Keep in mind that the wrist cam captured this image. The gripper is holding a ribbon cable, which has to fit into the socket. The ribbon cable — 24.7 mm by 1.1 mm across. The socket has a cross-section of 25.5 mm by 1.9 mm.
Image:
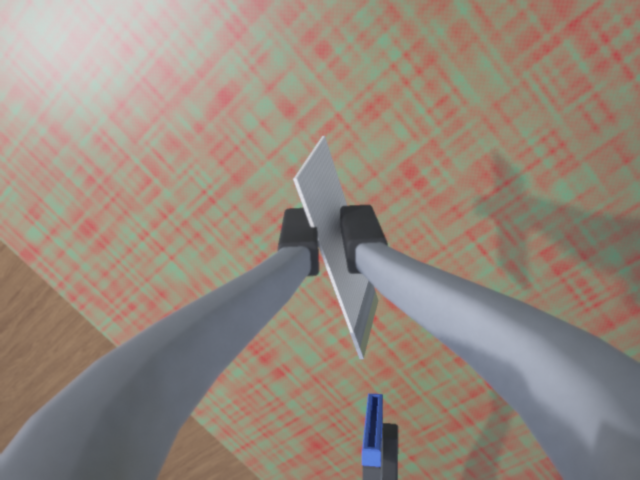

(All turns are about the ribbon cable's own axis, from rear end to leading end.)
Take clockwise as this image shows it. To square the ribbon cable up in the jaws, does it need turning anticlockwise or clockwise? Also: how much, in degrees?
17° anticlockwise
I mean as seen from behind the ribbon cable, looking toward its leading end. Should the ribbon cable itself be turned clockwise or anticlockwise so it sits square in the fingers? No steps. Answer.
anticlockwise
